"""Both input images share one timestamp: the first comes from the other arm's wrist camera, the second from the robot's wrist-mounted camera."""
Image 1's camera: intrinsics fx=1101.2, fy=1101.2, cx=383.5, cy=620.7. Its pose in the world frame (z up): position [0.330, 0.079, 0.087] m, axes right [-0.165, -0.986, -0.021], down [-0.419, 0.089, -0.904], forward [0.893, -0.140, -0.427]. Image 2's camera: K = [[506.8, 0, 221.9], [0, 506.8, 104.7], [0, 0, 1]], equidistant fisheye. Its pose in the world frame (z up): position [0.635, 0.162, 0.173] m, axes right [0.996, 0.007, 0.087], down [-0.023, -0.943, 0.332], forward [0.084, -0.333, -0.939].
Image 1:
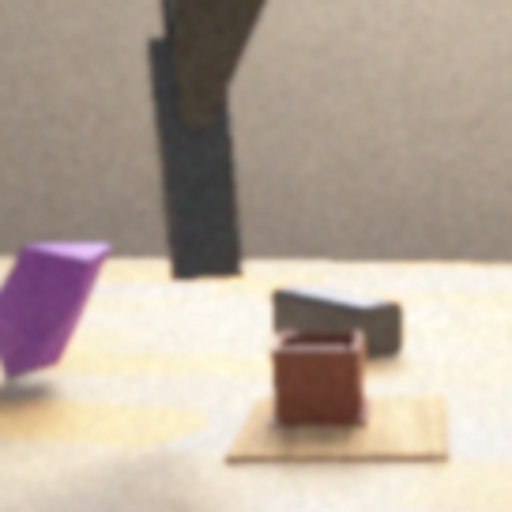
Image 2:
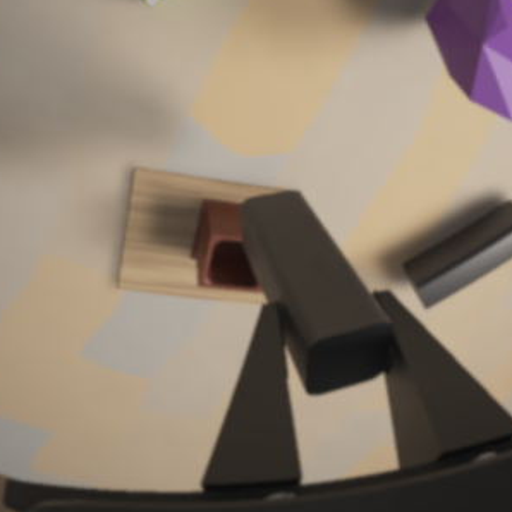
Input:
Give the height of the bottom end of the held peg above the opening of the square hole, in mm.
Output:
17 mm
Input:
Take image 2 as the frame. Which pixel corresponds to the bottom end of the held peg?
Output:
(272, 220)
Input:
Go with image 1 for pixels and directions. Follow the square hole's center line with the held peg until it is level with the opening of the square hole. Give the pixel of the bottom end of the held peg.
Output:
(212, 341)
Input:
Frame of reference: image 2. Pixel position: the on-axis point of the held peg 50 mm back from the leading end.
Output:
(331, 328)
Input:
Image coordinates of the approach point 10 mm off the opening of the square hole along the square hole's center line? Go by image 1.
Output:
(316, 305)
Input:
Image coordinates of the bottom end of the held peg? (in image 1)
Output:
(206, 279)
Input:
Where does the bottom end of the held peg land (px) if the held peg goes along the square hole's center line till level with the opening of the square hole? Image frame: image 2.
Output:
(263, 193)
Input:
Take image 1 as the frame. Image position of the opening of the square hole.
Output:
(318, 341)
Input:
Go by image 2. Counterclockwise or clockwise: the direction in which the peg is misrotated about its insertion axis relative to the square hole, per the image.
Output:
counterclockwise
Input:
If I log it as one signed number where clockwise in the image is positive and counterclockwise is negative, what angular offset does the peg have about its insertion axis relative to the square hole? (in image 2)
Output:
-16°
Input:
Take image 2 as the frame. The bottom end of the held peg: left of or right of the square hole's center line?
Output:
right
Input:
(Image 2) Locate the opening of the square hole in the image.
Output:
(237, 265)
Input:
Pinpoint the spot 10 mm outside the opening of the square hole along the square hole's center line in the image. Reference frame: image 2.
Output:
(240, 282)
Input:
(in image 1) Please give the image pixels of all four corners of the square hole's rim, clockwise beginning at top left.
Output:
(286, 334), (356, 333), (352, 347), (277, 348)
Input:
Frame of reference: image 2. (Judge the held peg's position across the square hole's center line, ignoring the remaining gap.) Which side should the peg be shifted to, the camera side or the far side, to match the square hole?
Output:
The far side, 28 mm.
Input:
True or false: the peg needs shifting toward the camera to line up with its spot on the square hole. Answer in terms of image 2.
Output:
False
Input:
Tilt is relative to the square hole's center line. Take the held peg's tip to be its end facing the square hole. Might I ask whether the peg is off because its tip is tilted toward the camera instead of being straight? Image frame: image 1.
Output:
Yes
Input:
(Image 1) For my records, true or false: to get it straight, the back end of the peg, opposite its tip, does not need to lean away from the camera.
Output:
True
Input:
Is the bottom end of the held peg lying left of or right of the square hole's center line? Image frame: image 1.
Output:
left
